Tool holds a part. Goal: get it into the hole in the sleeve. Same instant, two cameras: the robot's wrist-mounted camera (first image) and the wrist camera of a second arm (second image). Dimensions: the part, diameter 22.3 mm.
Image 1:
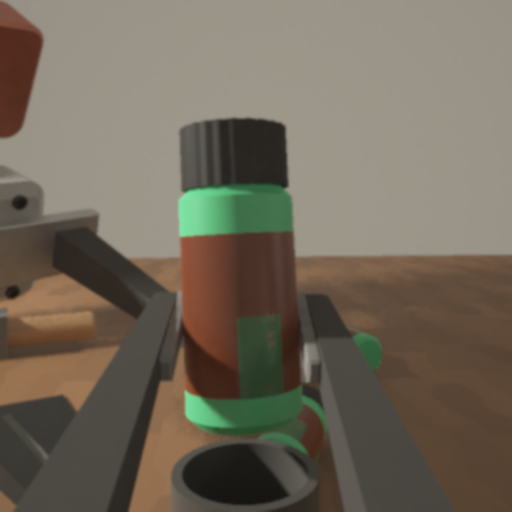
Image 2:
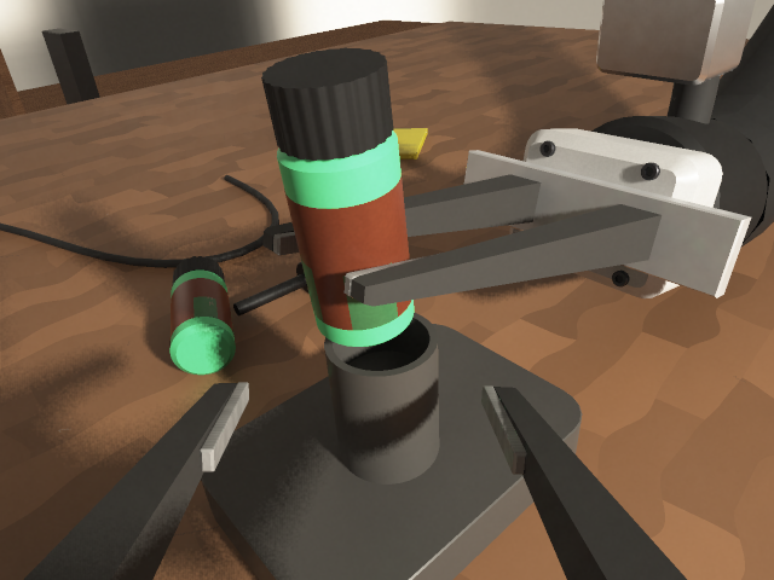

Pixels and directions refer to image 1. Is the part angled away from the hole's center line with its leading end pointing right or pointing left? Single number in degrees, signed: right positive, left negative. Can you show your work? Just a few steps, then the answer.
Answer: Leading end at (245, 419)
50 mm back along its center line: (234, 161)
If it were straight, that would be at (245, 158)
The difference has a component of 11.8 px left
At about 5.15 px/mm, that's 11.8 / 5.15 = 2.3 mm
Its back end leans asin(2.3 / 50) = 3° that way, so its leading end points right
Answer: 3
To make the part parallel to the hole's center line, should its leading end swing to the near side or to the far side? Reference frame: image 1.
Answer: Far side
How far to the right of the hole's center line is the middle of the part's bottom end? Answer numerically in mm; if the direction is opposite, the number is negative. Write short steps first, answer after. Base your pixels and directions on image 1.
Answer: Leading end at (245, 419), hole at (245, 470)
Gap along the axis ≈ 7.9 mm
Pushed straight in, it lands at (244, 460)
Its miss has a component of 0.6 px left
Scale that way ≈ 5.32 px/mm
Offset = 0.6 / 5.32 = 0.1 mm
Answer: -0.1
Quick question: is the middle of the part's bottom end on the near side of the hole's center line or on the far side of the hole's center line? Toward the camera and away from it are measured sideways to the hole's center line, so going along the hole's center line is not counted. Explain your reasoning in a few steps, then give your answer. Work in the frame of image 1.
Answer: Image 1: leading end at (245, 419), hole at (245, 470)
Image 2: leading end at (366, 319), hole at (380, 339)
Let g be the gap along the axis, d the offset away from image 1's camera, and s the offset to the right in image 1
s ≈ -0.1 mm
In image 1 it looks 8.8 mm out along the axis: 0.9 g + 0.44 d = 8.8
In image 2 it looks -3.0 mm across the axis (right is positive): -0.79 d - 0.62 s = -3.0
Solving: g = 7.9 mm, d = 3.9 mm
Answer: Far side
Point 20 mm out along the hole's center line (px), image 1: (245, 363)
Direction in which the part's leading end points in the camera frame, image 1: [0.05, 1.00, -0.08]
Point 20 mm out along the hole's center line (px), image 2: (375, 266)
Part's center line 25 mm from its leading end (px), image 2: (350, 225)
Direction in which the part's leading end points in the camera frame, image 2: [0.10, 0.78, 0.61]
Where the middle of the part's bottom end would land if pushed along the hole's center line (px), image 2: (368, 346)
